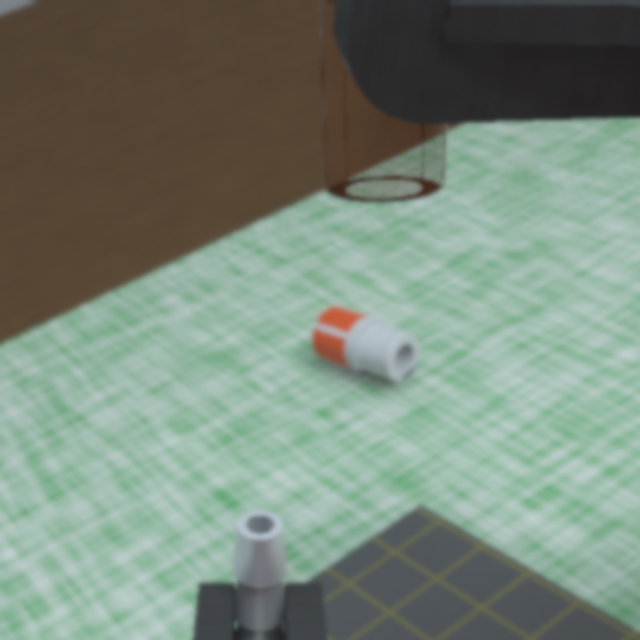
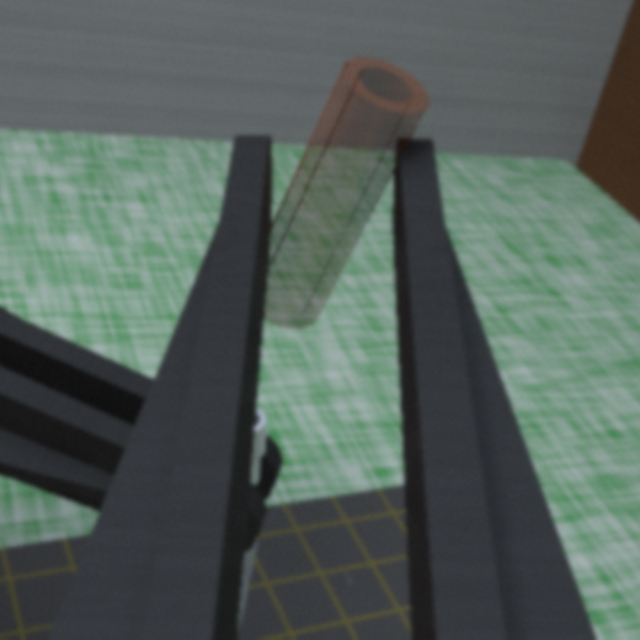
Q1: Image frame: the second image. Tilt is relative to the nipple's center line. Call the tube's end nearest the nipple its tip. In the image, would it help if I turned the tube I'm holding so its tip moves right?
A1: Yes
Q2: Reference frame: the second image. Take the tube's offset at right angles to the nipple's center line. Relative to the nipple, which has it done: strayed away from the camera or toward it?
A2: toward
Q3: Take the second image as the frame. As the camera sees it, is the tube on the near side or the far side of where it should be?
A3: the near side
